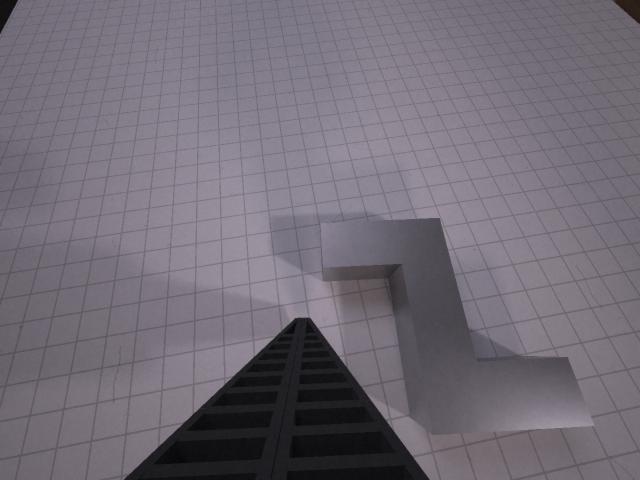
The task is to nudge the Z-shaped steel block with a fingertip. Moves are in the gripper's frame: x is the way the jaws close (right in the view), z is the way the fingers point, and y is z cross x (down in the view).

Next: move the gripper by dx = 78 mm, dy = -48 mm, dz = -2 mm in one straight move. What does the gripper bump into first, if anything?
The Z-shaped steel block

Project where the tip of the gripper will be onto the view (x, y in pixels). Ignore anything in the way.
[437, 243]

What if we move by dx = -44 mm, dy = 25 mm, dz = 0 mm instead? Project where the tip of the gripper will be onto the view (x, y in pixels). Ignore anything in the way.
[230, 374]

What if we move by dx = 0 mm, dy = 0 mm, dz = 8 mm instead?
[303, 324]

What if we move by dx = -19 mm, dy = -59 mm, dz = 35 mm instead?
[274, 227]
